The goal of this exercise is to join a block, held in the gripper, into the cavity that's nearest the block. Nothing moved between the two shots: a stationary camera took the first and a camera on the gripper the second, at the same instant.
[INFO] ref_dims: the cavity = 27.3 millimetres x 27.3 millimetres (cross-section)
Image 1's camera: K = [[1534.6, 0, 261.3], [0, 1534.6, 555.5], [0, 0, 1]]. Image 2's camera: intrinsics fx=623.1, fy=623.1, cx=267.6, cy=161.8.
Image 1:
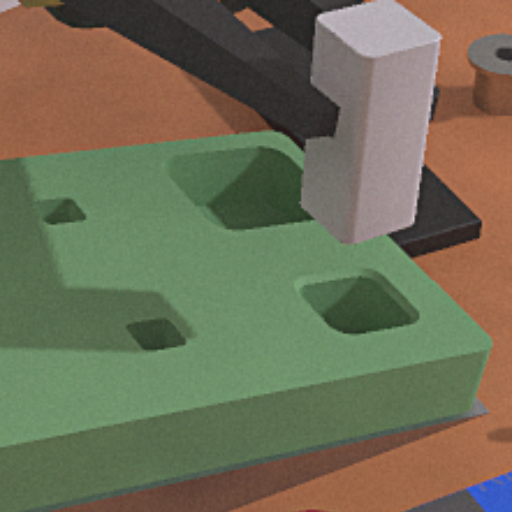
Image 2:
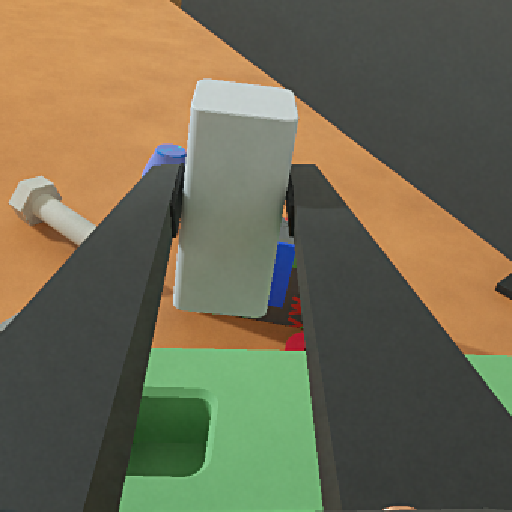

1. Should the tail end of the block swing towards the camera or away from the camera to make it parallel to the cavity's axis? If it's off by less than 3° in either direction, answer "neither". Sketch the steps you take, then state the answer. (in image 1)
If it were straight, the block would be seen about 62° from end-on
It's seen about 57° from end-on
Its tail end leans 62 - 57 = 5° towards the camera, so its leading end points away from the camera
Answer: away

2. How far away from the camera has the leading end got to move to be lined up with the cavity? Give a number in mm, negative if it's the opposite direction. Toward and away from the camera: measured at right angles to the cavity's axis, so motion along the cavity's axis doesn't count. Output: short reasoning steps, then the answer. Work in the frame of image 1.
Image 1: leading end at (356, 213), cavity at (356, 299)
Image 2: leading end at (221, 287), cavity at (158, 428)
Let g be the gap along the axis, d the offset away from image 1's camera, and s the offset to the right in image 1
s ≈ -5.7 mm
In image 1 it looks 22.2 mm out along the axis: 0.85 g + 0.52 d = 22.2
In image 2 it looks 32.0 mm out along the axis: 0.7 g - 0.43 d + 0.57 s = 32.0
Solving: g = 38.2 mm, d = -19.8 mm
Answer: 19.8

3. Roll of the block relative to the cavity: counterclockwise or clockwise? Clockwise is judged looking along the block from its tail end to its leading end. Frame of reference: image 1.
counterclockwise

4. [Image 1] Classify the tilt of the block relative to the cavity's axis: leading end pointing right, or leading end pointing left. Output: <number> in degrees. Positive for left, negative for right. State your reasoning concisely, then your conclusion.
Leading end at (356, 213)
50 mm back along its center line: (377, 38)
If it were straight, that would be at (399, 35)
The difference has a component of 20.6 px left
At about 4.07 px/mm, that's 20.6 / 4.07 = 5.1 mm
Its tail end leans asin(5.1 / 50) = 6° that way, so its leading end points right
Answer: -6

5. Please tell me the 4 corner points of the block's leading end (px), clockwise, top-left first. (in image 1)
(295, 202), (368, 180), (418, 224), (344, 248)

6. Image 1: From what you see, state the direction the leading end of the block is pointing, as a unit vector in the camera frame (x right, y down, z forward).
[-0.05, 0.70, 0.71]

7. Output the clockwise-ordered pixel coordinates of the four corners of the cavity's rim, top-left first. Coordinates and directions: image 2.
(120, 390), (213, 392), (202, 472), (94, 469)

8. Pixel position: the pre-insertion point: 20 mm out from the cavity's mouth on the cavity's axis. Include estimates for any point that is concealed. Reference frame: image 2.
(153, 370)

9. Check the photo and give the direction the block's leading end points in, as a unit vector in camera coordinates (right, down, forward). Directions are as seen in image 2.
[-0.14, 0.91, 0.40]

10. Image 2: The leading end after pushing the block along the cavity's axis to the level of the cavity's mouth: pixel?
(224, 397)

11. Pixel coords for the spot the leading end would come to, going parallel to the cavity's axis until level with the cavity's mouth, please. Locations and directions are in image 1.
(329, 331)

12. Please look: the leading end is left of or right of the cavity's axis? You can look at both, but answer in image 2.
right
